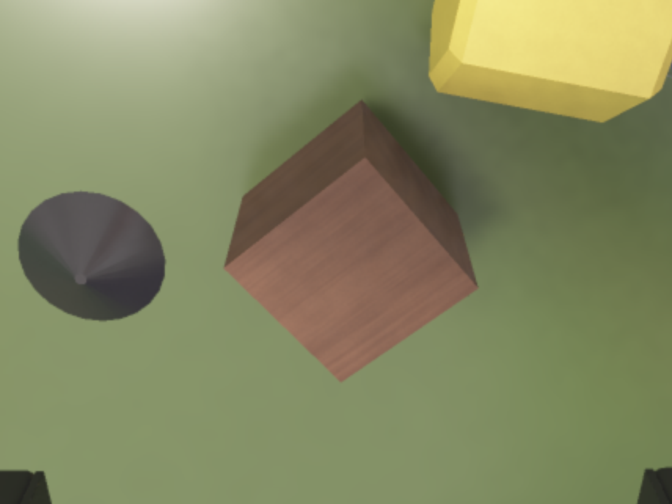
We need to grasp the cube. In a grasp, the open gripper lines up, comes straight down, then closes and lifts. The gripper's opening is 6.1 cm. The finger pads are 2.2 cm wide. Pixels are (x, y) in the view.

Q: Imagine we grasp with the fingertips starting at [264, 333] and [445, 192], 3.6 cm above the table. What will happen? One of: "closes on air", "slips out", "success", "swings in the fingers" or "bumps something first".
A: success
